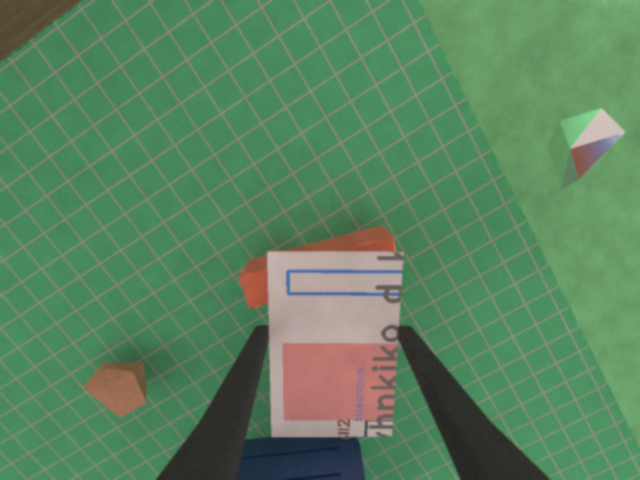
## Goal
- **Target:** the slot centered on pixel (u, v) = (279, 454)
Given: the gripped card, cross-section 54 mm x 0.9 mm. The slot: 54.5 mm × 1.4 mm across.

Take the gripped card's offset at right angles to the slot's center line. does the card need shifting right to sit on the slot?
no
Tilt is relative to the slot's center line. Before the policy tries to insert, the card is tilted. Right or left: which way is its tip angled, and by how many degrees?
Left, 8 degrees
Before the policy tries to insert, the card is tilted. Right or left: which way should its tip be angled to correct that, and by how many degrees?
Right, 8 degrees
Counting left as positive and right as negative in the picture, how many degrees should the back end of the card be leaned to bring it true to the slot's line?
8°
